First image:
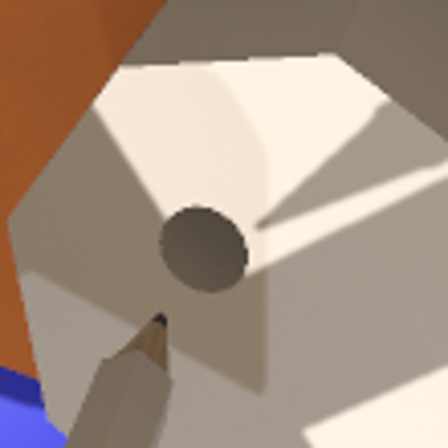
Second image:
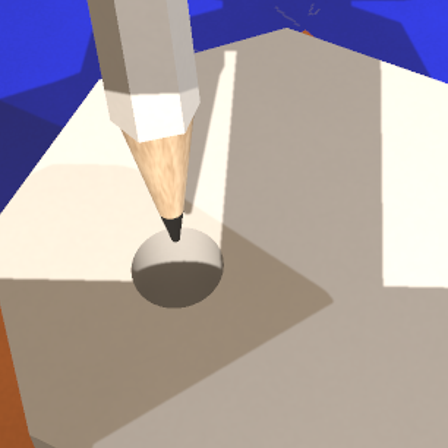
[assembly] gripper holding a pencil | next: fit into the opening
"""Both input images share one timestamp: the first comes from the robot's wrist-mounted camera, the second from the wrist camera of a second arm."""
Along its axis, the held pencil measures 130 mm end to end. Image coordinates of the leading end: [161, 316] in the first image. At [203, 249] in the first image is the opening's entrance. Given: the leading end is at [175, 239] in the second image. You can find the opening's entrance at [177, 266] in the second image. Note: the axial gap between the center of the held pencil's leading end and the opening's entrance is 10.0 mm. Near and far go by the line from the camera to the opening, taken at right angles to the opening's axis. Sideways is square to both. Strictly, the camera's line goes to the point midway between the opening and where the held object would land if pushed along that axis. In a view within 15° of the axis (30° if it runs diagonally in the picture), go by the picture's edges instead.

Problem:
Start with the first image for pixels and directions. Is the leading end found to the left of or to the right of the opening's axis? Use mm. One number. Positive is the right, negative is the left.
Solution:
-0.6
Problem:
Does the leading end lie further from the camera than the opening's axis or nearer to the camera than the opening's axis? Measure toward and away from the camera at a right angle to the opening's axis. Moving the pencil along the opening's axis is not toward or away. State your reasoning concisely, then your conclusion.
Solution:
The first image: leading end at [161, 316], opening at [203, 249]
The second image: leading end at [175, 239], opening at [177, 266]
Let g be the gap along the axis, d the offset away from the first image's camera, and s the offset to the right in the first image
s ≈ -0.6 mm
In the first image it looks 7.7 mm out along the axis: 0.52 g + 0.85 d = 7.7
In the second image it looks 2.6 mm out along the axis: 0.51 g - 0.82 d + 0.25 s = 2.6
Solving: g = 10.1 mm, d = 2.9 mm
Answer: Further
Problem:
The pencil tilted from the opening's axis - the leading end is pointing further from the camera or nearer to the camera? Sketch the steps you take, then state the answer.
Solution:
If it were straight, the pencil would be seen about 33° from end-on
It's seen about 25° from end-on
Its rear end leans 33 - 25 = 8° nearer to the camera, so its leading end points further from the camera
Answer: Further
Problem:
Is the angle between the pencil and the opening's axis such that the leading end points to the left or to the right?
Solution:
Left
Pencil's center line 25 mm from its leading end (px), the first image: [117, 431]
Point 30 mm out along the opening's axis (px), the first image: [121, 406]
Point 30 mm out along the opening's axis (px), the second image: [147, 85]
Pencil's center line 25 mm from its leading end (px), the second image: [144, 39]
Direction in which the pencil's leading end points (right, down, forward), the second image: [0.04, 0.77, 0.64]
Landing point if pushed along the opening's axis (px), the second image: [184, 291]
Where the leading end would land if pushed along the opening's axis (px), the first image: [187, 268]
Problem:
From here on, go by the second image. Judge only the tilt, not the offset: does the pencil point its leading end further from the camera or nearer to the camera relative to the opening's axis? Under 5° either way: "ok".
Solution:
Nearer
